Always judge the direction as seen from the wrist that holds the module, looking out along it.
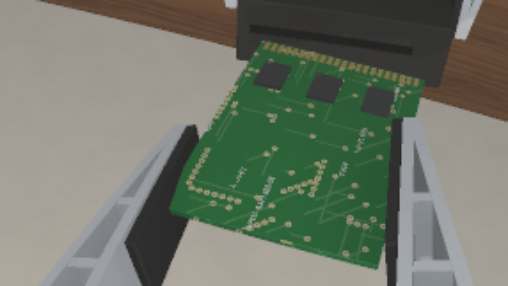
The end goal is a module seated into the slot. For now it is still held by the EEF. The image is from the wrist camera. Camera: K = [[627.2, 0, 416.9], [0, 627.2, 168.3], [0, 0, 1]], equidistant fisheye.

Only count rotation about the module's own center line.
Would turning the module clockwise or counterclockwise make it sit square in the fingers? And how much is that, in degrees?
Counterclockwise, 13 degrees
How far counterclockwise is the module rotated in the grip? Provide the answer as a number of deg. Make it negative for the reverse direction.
-13
